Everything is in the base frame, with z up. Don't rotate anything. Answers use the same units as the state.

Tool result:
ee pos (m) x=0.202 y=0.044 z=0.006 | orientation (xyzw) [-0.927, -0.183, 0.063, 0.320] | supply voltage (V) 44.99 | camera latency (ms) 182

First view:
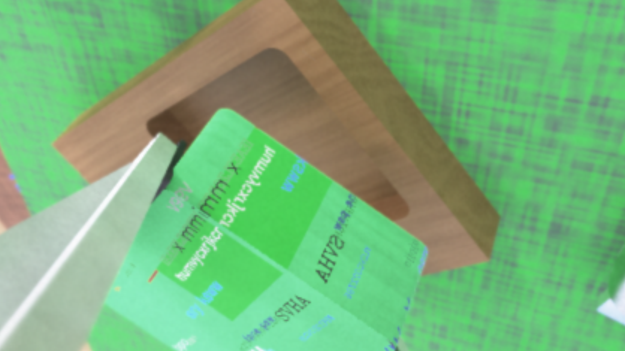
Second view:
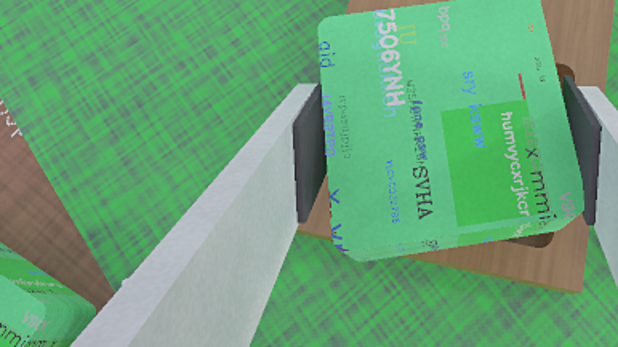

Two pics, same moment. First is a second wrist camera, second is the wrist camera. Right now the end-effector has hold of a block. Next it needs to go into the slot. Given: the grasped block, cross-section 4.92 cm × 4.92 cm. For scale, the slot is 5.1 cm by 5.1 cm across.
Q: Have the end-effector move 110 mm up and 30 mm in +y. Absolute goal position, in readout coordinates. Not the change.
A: x=0.202 y=0.074 z=0.116

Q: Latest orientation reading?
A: [-0.927, -0.183, 0.063, 0.320]
